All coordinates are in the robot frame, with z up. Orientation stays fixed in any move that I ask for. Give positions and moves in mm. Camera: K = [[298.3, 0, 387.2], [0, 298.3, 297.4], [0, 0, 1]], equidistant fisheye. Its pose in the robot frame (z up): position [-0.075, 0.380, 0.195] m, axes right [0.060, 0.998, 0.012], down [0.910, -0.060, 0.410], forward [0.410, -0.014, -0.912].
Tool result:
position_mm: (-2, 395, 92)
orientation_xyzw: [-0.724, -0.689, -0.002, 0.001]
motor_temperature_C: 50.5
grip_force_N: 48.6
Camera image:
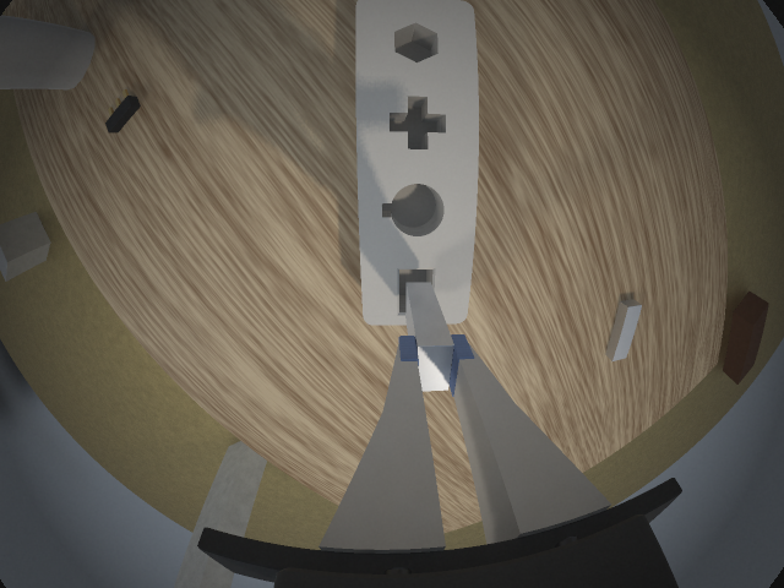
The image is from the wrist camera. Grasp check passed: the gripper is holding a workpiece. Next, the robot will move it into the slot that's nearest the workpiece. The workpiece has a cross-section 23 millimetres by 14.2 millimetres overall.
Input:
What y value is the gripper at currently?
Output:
395

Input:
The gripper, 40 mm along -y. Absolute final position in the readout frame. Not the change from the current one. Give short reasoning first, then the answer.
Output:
Now at (-2, 395, 92)
Move by (0, -40, 0)
x: -2 + 0 = -2
y: 395 - 40 = 355
z: 92 + 0 = 92
=> (-2, 355, 92)

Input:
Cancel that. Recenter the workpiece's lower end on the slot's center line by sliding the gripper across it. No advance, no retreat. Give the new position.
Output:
(-1, 395, 92)
